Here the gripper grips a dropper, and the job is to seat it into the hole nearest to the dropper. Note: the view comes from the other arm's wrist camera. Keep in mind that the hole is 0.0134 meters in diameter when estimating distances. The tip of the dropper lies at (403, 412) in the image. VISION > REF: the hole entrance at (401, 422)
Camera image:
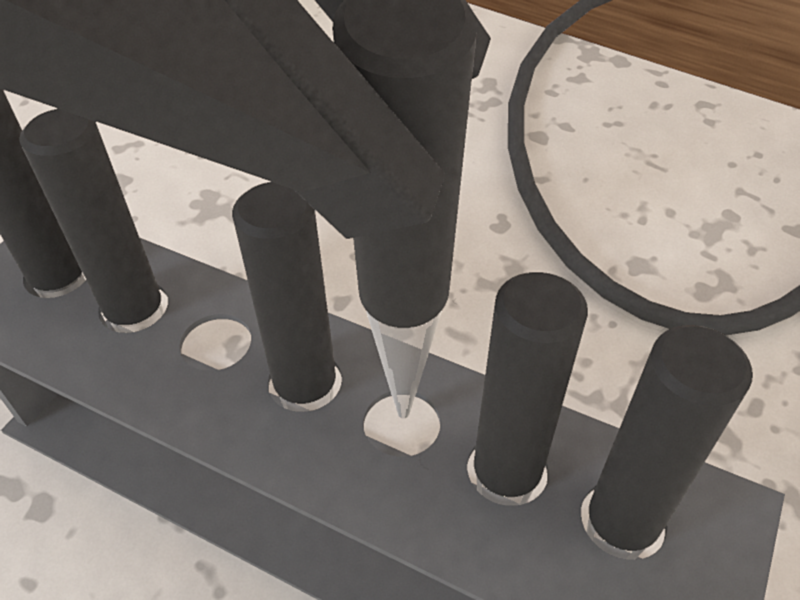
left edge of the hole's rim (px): (363, 422)
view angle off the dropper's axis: 21°
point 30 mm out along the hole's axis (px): (400, 313)
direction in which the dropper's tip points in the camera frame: [0.00, 0.49, 0.87]
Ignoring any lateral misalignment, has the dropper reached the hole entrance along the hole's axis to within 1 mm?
yes
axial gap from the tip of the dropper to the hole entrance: 0 mm
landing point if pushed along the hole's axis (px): (403, 413)
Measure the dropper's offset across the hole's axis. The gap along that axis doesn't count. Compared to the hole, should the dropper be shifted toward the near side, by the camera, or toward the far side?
Toward the near side, 2 mm.
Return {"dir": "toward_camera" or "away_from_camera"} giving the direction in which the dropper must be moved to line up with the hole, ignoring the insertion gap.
{"dir": "toward_camera"}
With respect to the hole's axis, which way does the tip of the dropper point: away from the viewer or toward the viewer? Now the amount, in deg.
away, 11°
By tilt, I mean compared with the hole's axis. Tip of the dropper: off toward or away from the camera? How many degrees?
Away, 11°
